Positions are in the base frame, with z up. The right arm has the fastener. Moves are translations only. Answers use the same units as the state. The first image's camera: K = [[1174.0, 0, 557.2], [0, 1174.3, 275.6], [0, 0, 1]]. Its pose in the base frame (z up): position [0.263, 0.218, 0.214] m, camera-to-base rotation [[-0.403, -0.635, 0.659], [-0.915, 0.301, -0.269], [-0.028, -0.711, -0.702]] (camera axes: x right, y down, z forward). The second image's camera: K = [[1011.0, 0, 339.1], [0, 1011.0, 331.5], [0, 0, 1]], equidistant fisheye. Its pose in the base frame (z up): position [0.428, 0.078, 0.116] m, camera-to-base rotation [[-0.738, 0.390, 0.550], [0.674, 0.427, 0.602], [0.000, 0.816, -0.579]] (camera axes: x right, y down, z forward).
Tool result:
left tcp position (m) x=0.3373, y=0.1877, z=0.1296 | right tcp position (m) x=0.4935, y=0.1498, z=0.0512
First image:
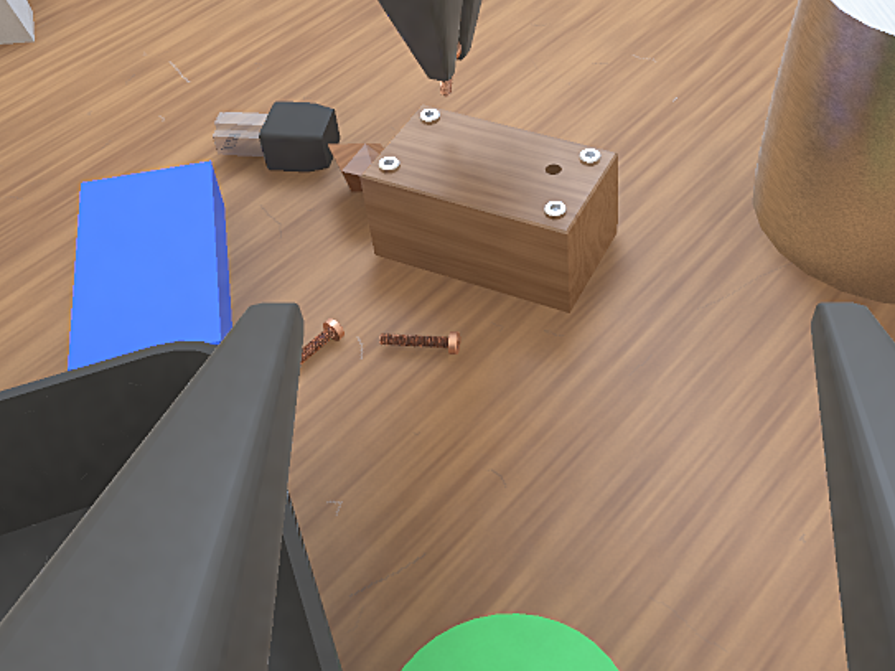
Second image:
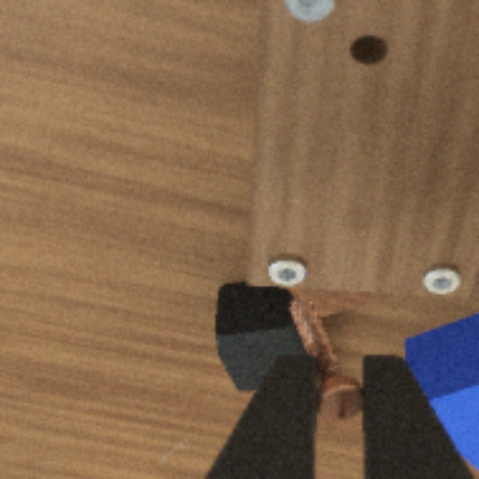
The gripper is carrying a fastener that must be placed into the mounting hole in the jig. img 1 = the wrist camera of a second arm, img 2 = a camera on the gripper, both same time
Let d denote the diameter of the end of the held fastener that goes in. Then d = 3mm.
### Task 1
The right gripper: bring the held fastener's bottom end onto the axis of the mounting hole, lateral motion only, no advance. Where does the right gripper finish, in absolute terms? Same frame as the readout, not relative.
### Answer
x=0.4664, y=0.1322, z=0.0512
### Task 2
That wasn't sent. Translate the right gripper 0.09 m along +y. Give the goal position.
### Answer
x=0.4935, y=0.2398, z=0.0512
